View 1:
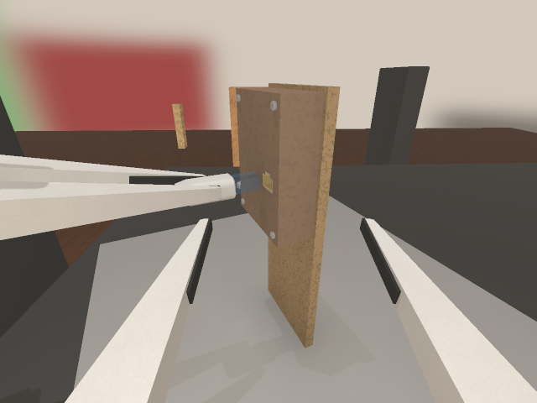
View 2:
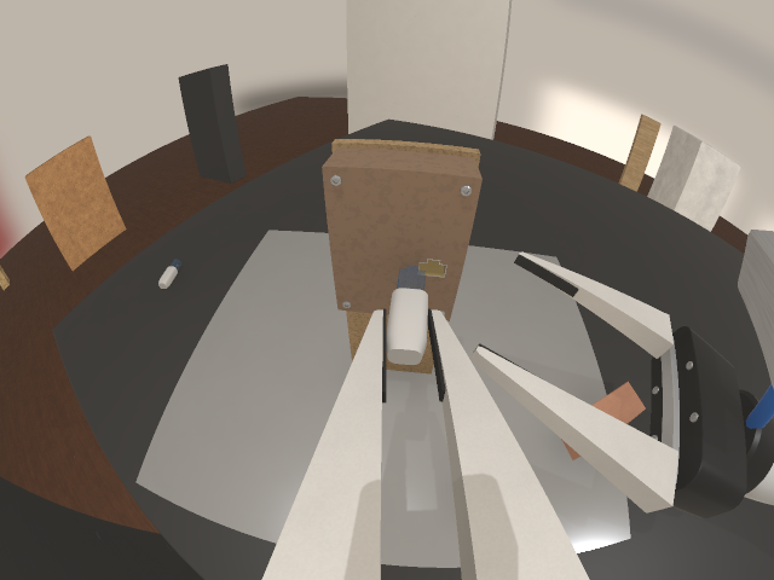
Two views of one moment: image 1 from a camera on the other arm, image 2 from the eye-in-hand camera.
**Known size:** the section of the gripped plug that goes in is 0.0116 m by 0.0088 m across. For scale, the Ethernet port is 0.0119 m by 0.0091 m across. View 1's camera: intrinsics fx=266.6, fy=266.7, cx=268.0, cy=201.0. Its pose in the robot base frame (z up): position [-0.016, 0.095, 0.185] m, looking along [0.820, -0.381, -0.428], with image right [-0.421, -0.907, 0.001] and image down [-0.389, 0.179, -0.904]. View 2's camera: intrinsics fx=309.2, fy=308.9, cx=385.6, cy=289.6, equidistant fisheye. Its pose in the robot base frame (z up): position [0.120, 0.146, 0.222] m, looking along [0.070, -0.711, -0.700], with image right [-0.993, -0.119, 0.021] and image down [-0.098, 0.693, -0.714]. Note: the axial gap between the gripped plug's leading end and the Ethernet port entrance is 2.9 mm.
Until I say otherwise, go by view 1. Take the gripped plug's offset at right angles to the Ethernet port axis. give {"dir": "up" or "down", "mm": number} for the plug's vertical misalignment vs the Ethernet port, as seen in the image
{"dir": "up", "mm": 1.9}
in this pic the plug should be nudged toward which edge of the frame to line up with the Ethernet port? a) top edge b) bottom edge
b
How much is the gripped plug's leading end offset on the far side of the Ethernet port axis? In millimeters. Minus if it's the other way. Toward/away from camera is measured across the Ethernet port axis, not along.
8.9
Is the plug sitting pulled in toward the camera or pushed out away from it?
Pushed out away from the camera, 8.9 mm.
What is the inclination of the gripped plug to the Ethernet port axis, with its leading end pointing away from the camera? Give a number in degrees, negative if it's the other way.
0.0
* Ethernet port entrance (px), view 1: [267, 183]
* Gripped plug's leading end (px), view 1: [256, 181]
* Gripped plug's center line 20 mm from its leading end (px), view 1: [223, 186]
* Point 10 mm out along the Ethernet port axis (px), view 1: [250, 185]
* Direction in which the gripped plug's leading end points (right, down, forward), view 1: [0.91, -0.18, 0.38]
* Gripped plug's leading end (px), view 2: [412, 274]
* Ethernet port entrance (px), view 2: [432, 269]
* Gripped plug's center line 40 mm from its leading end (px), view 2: [405, 346]
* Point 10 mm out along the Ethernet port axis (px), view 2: [432, 284]
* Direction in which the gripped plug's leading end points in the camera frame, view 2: [0.12, -0.69, 0.71]
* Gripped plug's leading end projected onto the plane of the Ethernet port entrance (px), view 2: [412, 270]
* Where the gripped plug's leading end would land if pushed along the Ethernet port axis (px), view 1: [260, 180]
